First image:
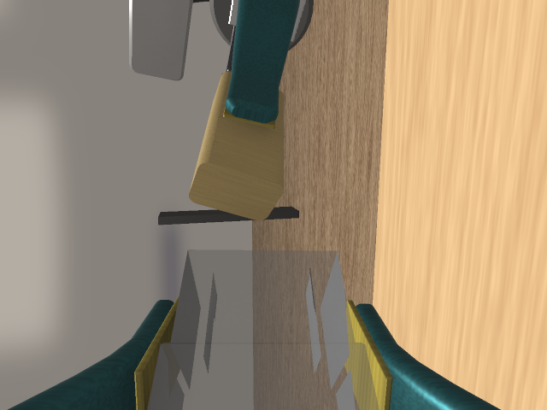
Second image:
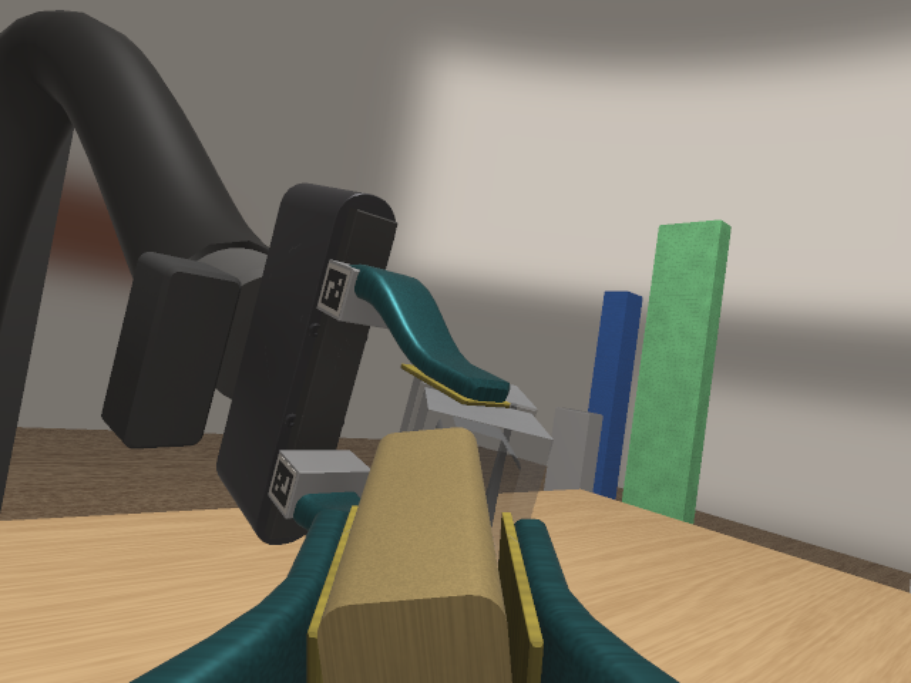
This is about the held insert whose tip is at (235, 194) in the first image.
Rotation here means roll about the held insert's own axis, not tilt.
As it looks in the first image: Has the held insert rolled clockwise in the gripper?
yes
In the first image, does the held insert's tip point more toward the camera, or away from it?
toward
